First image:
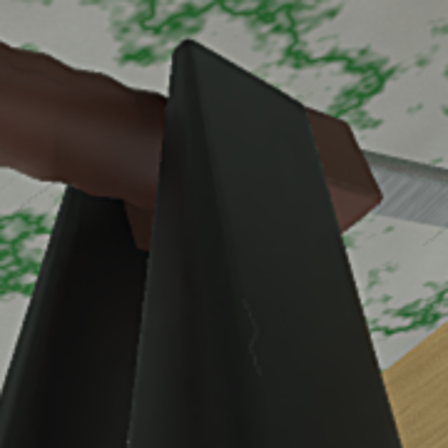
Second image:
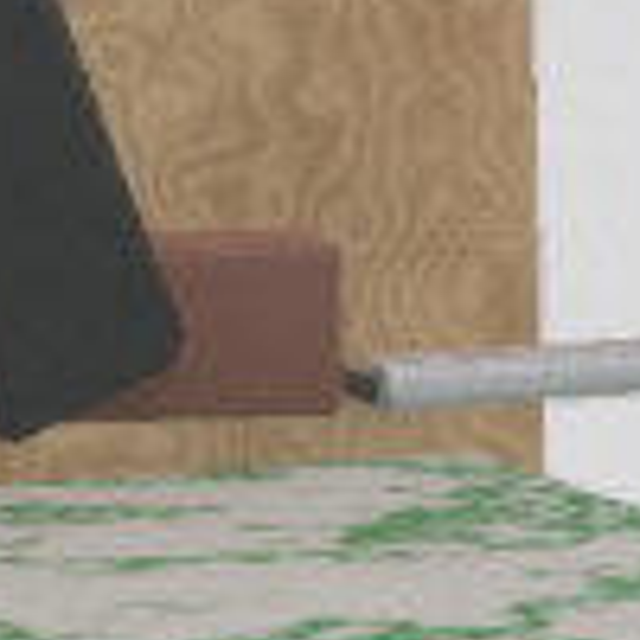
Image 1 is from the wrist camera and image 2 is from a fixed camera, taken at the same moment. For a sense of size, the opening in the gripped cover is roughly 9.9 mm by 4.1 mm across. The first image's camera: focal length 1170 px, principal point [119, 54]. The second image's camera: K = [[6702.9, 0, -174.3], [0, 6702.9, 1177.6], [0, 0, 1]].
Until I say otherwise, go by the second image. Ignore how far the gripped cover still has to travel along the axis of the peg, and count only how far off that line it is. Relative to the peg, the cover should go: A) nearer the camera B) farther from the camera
B

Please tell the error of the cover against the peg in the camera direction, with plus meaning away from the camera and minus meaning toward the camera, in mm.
-1 mm
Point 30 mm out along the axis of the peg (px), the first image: [124, 131]

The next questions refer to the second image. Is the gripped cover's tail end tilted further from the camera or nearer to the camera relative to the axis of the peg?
Further
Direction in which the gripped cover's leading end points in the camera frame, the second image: [0.99, -0.05, 0.11]

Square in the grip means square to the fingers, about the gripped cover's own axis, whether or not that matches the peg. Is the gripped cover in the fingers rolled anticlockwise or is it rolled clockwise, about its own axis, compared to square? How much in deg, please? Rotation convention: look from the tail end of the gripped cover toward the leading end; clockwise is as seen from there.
0°
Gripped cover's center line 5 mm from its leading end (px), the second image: [253, 321]
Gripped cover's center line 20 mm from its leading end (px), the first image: [198, 166]
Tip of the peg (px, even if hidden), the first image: [318, 172]
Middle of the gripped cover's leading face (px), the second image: [319, 318]
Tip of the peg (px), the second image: [359, 386]
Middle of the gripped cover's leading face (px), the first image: [313, 202]
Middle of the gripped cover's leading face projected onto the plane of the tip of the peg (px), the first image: [332, 205]
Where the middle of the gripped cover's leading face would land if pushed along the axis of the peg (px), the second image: [358, 316]
